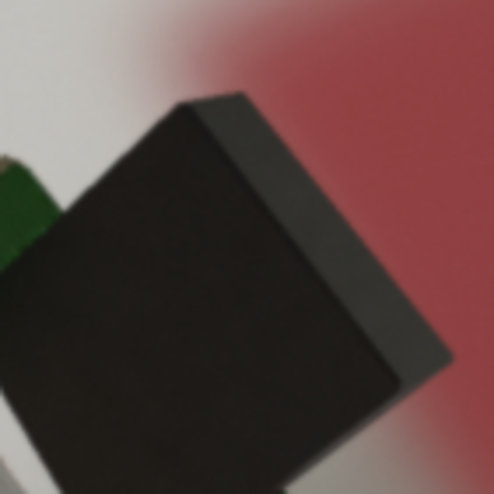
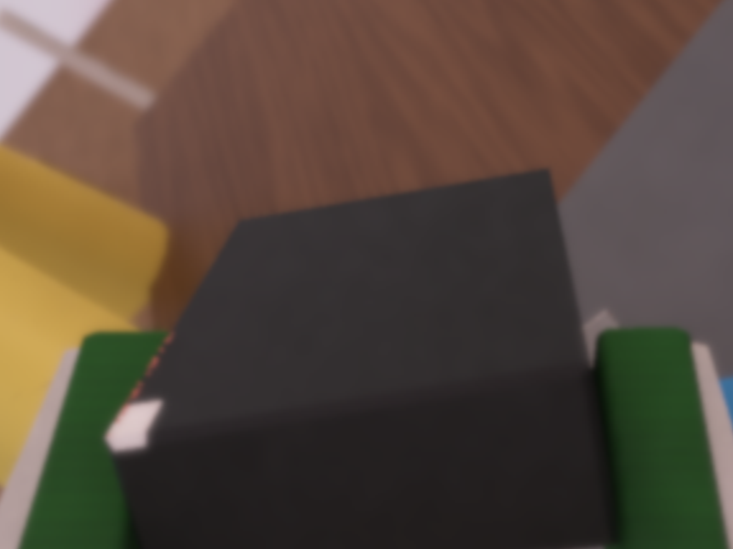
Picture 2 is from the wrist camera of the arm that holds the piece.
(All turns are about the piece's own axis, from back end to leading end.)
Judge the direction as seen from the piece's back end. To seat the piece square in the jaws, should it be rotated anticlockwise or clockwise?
clockwise
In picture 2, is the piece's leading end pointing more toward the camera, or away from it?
away
